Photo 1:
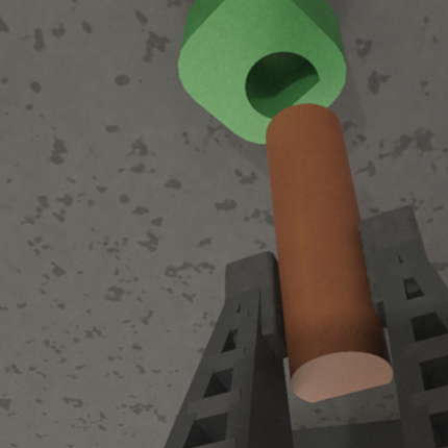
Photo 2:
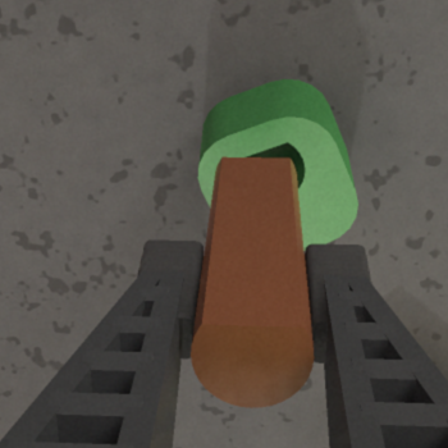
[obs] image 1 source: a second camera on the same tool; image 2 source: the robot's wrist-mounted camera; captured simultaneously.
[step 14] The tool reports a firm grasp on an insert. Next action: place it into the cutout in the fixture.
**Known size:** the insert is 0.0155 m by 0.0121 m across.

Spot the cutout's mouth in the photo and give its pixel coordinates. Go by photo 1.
(282, 87)
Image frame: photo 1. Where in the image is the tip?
(303, 134)
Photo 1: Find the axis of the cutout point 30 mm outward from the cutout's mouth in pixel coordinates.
(285, 170)
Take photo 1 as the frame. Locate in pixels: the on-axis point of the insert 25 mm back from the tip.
(317, 224)
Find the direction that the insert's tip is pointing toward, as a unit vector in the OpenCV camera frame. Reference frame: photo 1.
[-0.04, -0.78, 0.62]
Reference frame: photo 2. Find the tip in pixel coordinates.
(255, 179)
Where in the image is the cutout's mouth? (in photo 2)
(266, 171)
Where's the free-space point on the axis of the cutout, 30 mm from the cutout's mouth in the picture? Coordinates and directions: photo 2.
(269, 258)
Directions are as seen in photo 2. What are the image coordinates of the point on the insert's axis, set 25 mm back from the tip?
(254, 239)
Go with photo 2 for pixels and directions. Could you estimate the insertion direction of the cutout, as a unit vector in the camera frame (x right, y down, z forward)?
[0.03, -0.45, 0.89]
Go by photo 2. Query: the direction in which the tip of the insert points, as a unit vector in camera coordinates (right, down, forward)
[0.05, -0.32, 0.94]
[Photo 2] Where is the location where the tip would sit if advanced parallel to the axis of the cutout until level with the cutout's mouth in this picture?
(255, 148)
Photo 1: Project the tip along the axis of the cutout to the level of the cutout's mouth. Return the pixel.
(301, 103)
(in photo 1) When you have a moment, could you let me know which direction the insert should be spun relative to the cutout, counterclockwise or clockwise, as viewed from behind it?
Counterclockwise
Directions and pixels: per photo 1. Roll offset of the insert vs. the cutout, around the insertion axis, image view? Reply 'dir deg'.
cw 22.5
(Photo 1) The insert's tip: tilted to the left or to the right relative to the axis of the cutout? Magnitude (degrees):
3.4° left
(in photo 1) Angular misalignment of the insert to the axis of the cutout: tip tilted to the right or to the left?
Left
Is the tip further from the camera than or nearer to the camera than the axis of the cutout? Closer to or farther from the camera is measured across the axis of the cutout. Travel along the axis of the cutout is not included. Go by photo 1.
Further
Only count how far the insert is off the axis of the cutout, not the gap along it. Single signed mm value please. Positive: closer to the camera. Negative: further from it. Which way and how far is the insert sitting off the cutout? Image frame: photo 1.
-4.2
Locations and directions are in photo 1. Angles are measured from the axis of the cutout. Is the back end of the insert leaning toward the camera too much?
No
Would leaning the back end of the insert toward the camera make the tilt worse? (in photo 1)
No
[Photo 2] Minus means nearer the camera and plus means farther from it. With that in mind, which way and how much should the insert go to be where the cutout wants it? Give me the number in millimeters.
+5.3 mm
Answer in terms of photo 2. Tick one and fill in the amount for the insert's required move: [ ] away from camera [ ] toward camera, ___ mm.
Away from camera, 5.3 mm
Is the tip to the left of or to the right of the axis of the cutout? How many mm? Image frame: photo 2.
2.1 mm left
